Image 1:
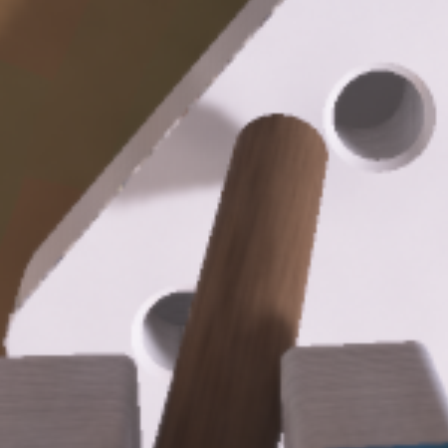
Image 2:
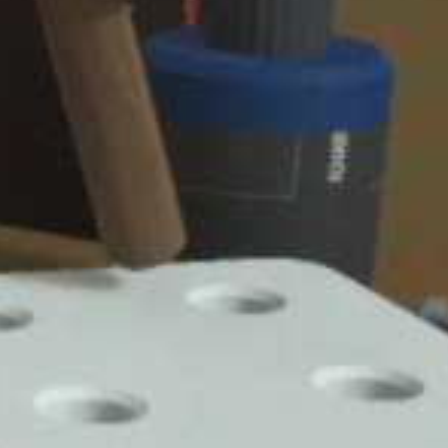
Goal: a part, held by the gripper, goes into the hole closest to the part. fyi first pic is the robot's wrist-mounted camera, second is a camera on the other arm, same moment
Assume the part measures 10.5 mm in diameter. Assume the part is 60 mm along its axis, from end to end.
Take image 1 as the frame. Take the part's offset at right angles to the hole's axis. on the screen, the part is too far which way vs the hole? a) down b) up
a
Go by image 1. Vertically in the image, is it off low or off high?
Low
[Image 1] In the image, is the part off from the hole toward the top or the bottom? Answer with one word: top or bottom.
bottom
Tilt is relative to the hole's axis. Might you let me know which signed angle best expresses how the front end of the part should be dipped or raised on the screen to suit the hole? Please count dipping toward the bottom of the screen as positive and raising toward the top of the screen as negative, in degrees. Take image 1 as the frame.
+18.5°
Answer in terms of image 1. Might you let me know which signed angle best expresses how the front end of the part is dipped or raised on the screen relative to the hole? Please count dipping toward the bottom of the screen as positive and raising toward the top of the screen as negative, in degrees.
-18.5°
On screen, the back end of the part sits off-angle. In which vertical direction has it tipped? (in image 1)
Down
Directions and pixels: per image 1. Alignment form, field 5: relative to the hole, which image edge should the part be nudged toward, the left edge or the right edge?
Right edge
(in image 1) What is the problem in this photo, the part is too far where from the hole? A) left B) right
A
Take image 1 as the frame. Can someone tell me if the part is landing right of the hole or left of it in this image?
It's landing left of it.
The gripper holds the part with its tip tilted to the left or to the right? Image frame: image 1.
The tip is tilted to the right.
